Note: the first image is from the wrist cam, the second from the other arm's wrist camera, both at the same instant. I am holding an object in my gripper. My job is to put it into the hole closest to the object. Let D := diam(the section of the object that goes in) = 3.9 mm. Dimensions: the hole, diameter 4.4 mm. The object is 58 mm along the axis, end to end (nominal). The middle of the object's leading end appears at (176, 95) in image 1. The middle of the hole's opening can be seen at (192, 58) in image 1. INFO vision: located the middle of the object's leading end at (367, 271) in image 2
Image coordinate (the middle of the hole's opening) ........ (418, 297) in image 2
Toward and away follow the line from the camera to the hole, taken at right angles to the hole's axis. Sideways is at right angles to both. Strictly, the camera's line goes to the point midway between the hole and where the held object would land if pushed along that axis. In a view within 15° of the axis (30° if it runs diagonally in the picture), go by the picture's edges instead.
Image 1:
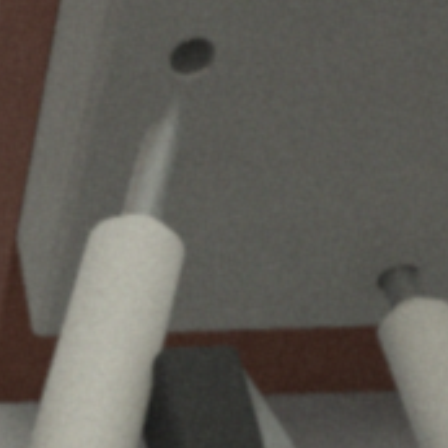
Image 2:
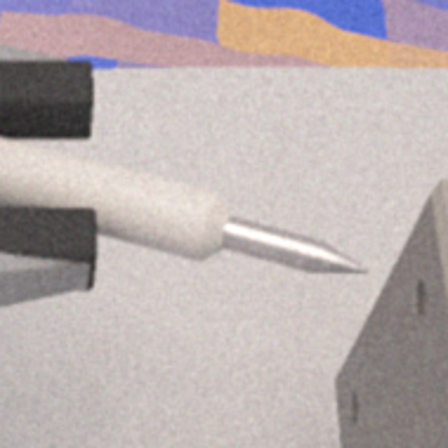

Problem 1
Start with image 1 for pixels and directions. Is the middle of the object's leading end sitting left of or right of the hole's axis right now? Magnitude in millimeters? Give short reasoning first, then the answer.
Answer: Tip at (176, 95), hole at (192, 58)
Gap along the axis ≈ 5.9 mm
Pushed straight in, it lands at (164, 54)
Its miss has a component of 26.1 px left
Scale that way ≈ 10.92 px/mm
Offset = 26.1 / 10.92 = 2.4 mm
Answer: Left, 2.4 mm
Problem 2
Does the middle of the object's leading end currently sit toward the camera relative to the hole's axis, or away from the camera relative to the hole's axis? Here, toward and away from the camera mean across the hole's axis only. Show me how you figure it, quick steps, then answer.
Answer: Image 1: tip at (176, 95), hole at (192, 58)
Image 2: tip at (367, 271), hole at (418, 297)
Let g be the gap along the axis, d the offset away from image 1's camera, and s the offset to the right in image 1
s ≈ -2.4 mm
In image 1 it looks 2.6 mm out along the axis: 0.67 g + 0.74 d + 0.01 s = 2.6
In image 2 it looks 5.9 mm out along the axis: 0.96 g + 0.17 d - 0.24 s = 5.9
Solving: g = 5.9 mm, d = -1.8 mm
Answer: Toward
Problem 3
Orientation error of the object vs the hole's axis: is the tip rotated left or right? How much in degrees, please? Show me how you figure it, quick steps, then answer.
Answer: Tip at (176, 95)
30 mm back along its center line: (108, 352)
If it were straight, that would be at (249, 342)
The difference has a component of 137.7 px left
At about 12.54 px/mm, that's 137.7 / 12.54 = 11.0 mm
Its rear end leans asin(11.0 / 30) = 22° that way, so its tip points right
Answer: Right, 22°
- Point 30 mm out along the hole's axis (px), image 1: (265, 290)
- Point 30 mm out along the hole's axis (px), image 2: (156, 293)
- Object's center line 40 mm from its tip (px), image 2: (37, 182)
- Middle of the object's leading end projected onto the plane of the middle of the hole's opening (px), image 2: (416, 272)
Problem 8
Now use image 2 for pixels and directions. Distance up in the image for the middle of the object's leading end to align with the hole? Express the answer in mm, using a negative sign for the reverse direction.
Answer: -2.8
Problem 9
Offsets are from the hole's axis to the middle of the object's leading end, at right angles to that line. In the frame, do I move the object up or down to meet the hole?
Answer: down
